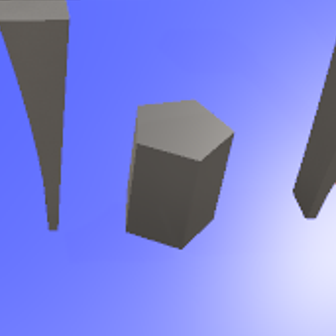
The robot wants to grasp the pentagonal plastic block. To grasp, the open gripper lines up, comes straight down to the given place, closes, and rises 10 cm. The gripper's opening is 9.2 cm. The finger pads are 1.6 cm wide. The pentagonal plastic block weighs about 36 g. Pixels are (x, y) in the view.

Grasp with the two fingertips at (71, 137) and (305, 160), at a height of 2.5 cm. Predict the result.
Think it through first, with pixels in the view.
Way in: clear.
The fingers overlap it by 2.0 cm from their tips.
Width at the pads: 3.0 cm
Once gripped, the pads press on it about 20° from head-on.
Weight: about 36 g
Center of mass: (172, 173), 1.2 cm horizontally from the middle of where it's gripped
The pads can hold that.
Answer: It's held firmly, and lifts cleanly.
